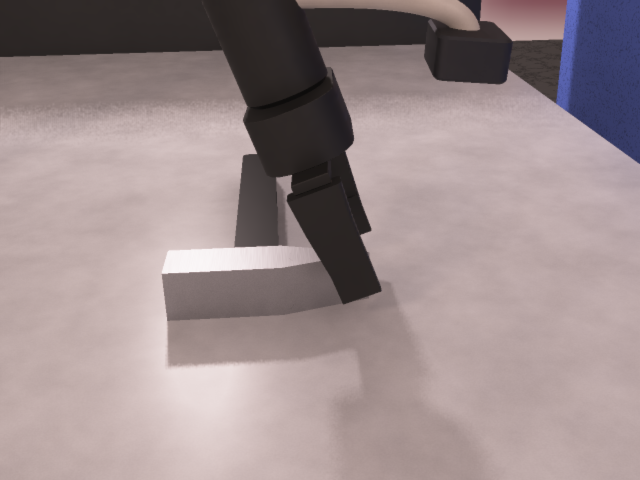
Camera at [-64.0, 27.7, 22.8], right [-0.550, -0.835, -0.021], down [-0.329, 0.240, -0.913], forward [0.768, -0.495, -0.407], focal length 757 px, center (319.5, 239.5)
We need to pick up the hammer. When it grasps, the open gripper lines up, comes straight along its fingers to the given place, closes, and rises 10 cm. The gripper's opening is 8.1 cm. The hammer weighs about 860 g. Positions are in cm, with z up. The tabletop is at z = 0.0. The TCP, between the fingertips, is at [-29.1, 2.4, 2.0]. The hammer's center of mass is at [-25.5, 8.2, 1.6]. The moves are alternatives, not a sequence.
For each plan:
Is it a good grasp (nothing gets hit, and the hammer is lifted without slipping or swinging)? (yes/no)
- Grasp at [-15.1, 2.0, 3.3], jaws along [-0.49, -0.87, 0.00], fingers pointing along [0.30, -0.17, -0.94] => no
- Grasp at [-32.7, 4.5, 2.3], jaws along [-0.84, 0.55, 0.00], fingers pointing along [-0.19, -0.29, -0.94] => no
